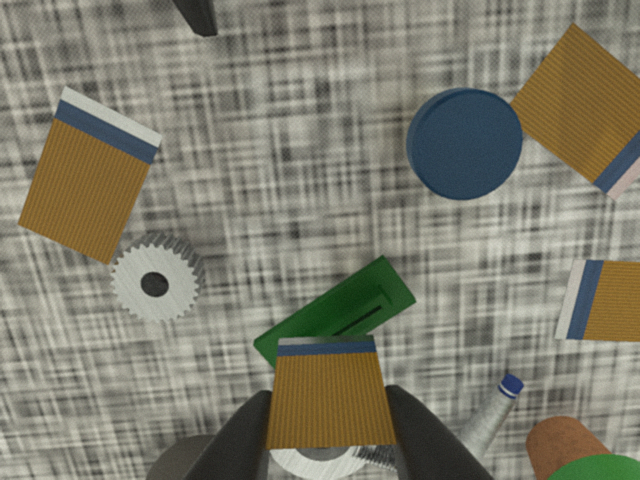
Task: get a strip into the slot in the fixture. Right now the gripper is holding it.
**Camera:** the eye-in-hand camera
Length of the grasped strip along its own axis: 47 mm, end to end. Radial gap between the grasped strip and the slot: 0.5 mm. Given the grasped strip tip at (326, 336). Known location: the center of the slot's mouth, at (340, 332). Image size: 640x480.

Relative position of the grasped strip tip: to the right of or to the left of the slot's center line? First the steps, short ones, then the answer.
Tip at (326, 336), slot at (340, 332)
Gap along the axis ≈ 0.7 mm
Pushed straight in, it lands at (326, 335)
Its miss has a component of 15.0 px left
Scale that way ≈ 3.14 px/mm
Offset = 15.0 / 3.14 = 4.8 mm
So: Left

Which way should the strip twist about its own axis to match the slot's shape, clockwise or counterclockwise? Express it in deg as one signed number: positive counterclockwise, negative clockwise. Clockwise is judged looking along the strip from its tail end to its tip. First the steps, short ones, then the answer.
Across its tip, its midline runs from (281, 338) to (370, 334)
Matched to the slot, that would run from (290, 359) to (362, 313)
So it's rolled about 34° clockwise
So: +34

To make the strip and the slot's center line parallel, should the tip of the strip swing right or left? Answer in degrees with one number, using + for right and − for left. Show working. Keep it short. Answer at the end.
Tip at (326, 336)
30 mm back along its center line: (328, 398)
If it were straight, that would be at (328, 398)
The difference has a component of 0.0 px right
At about 3.84 px/mm, that's 0.0 / 3.84 = 0.0 mm
Its tail end leans asin(0.0 / 30) = 0° that way
So: 0
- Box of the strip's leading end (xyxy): [281, 334, 370, 339]
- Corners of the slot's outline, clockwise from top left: (300, 355), (380, 305), (382, 308), (303, 358)
